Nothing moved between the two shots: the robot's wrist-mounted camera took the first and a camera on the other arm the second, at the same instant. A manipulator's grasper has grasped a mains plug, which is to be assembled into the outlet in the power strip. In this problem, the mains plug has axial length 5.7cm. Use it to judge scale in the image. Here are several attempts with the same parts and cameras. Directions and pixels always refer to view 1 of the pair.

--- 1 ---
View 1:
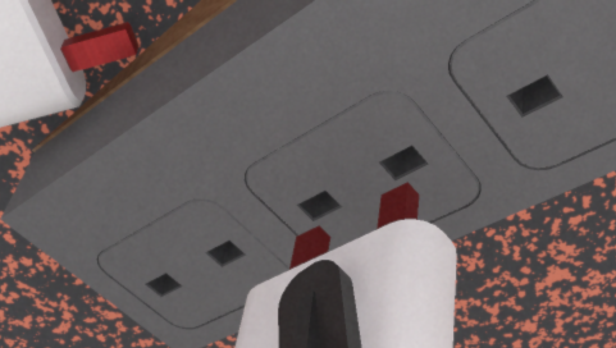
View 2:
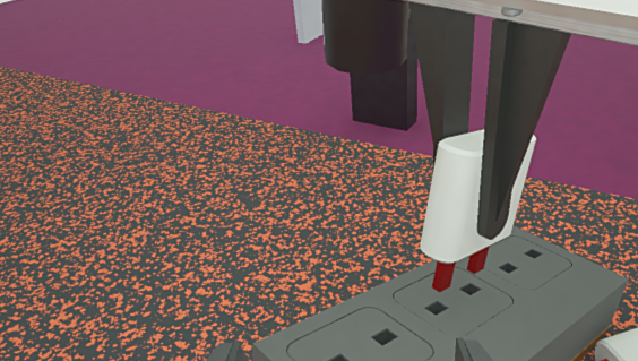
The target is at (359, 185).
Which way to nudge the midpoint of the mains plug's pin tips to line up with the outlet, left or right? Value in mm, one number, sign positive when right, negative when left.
0.0
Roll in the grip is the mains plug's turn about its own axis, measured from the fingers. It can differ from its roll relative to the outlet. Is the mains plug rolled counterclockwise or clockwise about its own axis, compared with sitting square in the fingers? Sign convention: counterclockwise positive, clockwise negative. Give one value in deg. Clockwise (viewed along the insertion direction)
0
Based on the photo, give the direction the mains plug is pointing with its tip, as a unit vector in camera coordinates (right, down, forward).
[0.16, -0.76, 0.62]

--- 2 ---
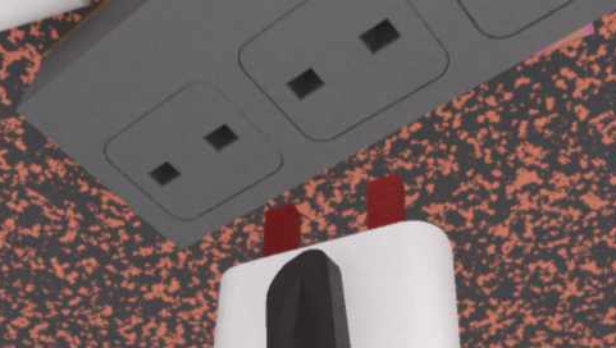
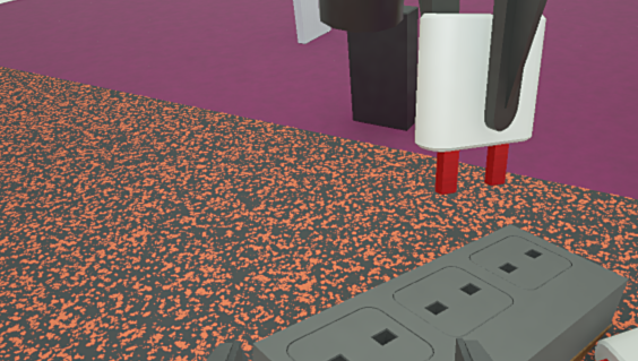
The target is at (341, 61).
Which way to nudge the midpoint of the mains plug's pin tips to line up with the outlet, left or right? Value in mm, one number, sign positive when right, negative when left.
-3.0
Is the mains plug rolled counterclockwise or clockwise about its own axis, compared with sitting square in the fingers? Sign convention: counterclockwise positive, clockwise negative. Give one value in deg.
-15
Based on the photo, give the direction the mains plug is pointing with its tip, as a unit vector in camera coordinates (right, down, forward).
[0.05, -0.83, 0.56]

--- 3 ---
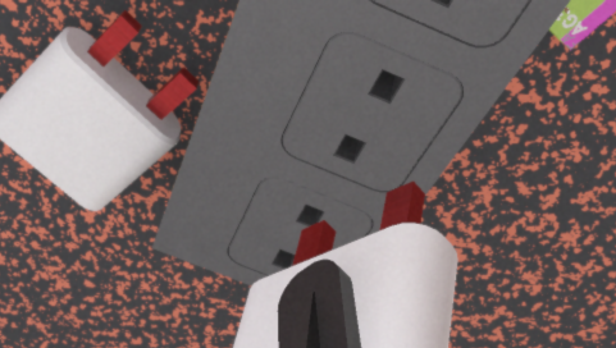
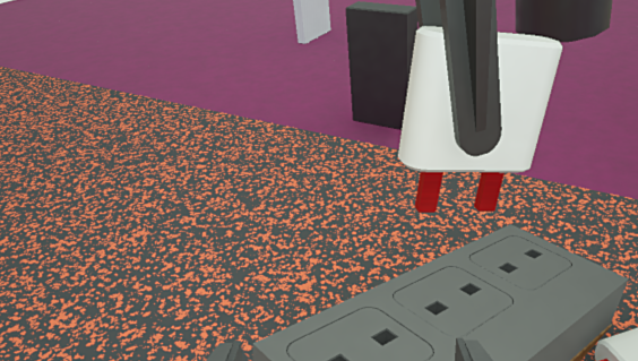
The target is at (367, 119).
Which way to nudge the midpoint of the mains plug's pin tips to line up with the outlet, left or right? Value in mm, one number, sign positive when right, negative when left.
-2.9
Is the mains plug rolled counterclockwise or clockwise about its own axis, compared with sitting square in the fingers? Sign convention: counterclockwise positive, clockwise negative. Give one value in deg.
0
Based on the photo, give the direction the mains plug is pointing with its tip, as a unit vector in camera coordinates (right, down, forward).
[0.21, -0.79, 0.58]

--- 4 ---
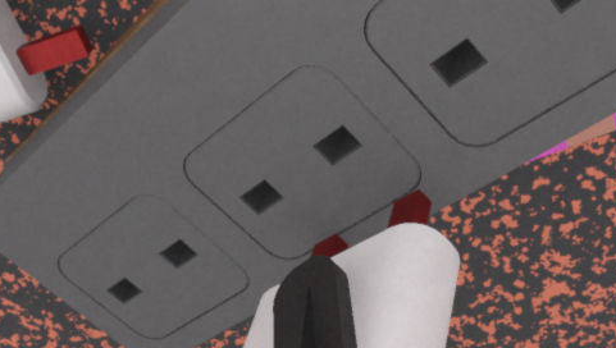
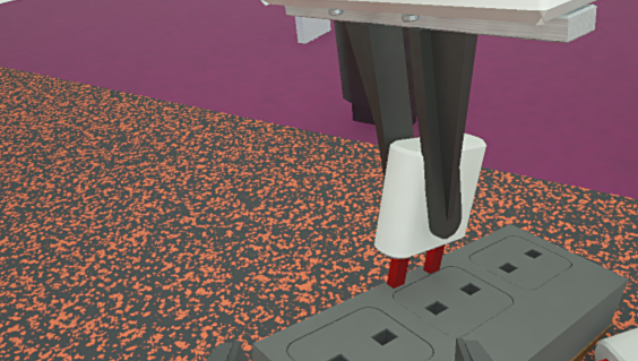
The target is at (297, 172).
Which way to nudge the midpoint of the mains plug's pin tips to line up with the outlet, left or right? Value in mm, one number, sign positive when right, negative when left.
-17.1
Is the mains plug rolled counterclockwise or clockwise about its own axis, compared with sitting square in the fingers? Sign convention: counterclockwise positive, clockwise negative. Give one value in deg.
5
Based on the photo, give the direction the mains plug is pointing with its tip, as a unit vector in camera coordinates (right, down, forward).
[0.26, -0.74, 0.63]

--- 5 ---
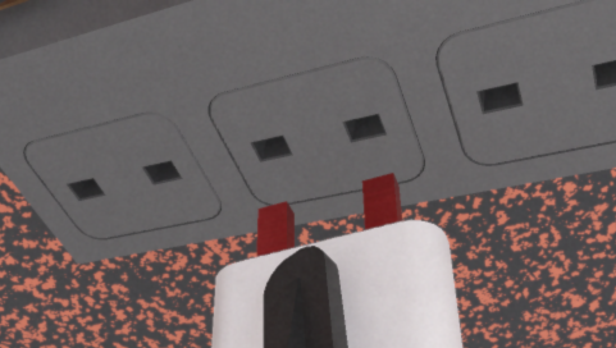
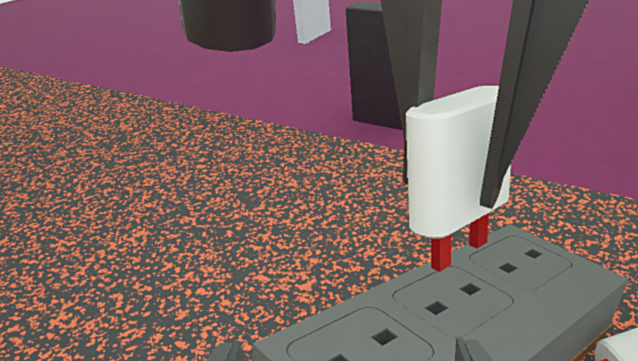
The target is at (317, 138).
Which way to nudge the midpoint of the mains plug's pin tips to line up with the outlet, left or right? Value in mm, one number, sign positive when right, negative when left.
-4.4
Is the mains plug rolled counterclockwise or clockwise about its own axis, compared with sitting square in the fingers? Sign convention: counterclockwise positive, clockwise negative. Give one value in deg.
-19
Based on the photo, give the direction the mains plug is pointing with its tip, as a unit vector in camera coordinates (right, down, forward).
[0.01, -0.83, 0.56]
